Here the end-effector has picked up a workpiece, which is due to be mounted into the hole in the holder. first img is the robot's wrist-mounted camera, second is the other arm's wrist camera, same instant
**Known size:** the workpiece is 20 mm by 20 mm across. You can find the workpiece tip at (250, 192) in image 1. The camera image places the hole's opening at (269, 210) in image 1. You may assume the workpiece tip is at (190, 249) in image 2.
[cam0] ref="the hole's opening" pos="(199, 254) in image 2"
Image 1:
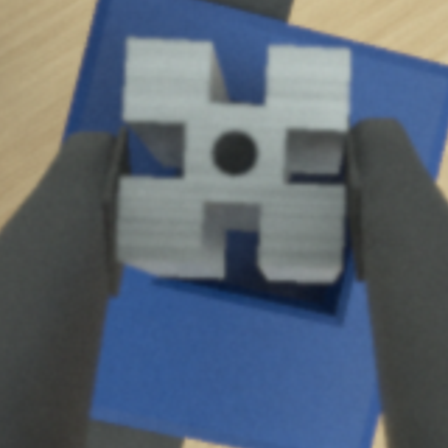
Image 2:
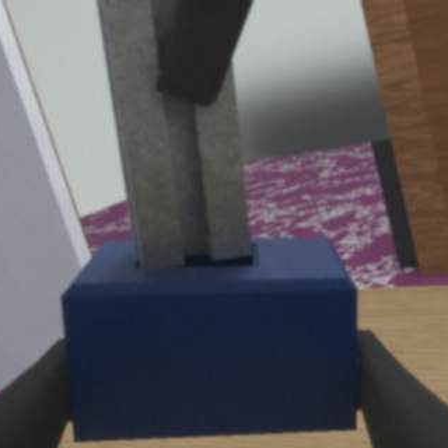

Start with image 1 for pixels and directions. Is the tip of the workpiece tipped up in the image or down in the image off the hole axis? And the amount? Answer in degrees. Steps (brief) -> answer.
Tip at (250, 192)
30 mm back along its center line: (241, 169)
If it were straight, that would be at (261, 196)
The difference has a component of 26.9 px up in the image
At about 10.01 px/mm, that's 26.9 / 10.01 = 2.7 mm
Its tail end leans asin(2.7 / 30) = 5° that way, so its tip points down in the image
=> down, 5°
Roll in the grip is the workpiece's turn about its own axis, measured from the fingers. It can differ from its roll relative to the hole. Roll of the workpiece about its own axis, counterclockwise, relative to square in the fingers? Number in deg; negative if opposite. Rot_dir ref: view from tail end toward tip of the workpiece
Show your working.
Across its tip, its midline runs from (162, 189) to (336, 196)
Square in the fingers, that would run from (162, 197) to (336, 188)
So it's rolled about 6° clockwise
=> -6
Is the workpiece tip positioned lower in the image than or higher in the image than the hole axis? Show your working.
Tip at (250, 192), hole at (269, 210)
Gap along the axis ≈ 1.7 mm
Pushed straight in, it lands at (249, 192)
Its miss has a component of 17.8 px up in the image
Scale that way ≈ 8.53 px/mm
Offset = 17.8 / 8.53 = 2.1 mm
=> higher
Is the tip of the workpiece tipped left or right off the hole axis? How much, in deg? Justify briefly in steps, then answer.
Tip at (250, 192)
30 mm back along its center line: (241, 169)
If it were straight, that would be at (261, 196)
The difference has a component of 20.1 px left
At about 10.14 px/mm, that's 20.1 / 10.14 = 2.0 mm
Its tail end leans asin(2.0 / 30) = 4° that way, so its tip points right
=> right, 4°
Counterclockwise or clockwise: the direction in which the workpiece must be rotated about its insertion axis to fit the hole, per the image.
clockwise
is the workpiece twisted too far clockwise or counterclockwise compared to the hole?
counterclockwise
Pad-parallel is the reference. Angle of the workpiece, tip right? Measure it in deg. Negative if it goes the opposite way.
0
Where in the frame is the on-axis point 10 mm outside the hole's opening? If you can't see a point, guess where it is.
(274, 212)
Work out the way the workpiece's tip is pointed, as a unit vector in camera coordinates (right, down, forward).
[-0.13, 0.08, 0.99]
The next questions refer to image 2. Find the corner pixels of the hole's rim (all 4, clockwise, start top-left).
(149, 245), (252, 244), (254, 264), (138, 267)
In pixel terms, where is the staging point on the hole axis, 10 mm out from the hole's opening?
(196, 203)
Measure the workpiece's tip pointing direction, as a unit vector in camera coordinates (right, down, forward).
[0.05, 0.93, 0.37]
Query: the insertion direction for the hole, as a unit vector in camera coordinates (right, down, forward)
[-0.01, 0.96, 0.28]
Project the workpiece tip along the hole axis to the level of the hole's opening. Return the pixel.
(191, 257)
